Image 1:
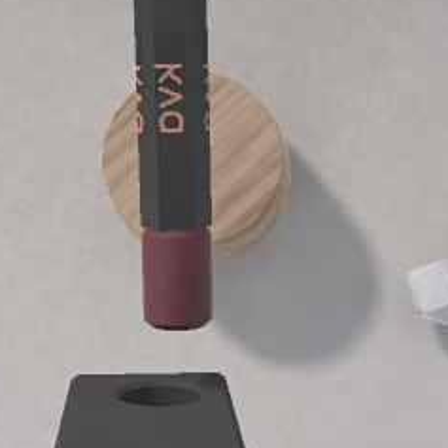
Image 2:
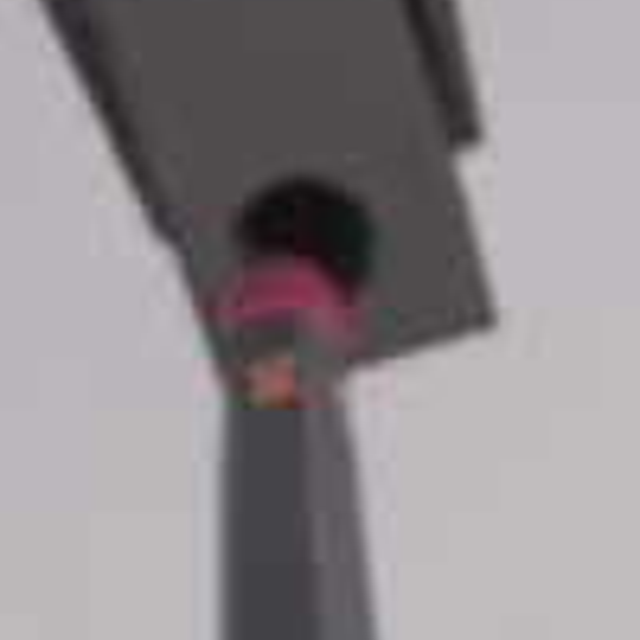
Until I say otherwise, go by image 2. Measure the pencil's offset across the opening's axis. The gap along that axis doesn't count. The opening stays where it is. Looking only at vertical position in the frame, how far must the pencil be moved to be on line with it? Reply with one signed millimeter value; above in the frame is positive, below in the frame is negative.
+3.1 mm

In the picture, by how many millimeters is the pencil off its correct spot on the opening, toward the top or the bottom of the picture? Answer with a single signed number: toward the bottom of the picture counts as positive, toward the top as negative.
+3.1 mm

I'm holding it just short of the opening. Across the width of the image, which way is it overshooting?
To the left.
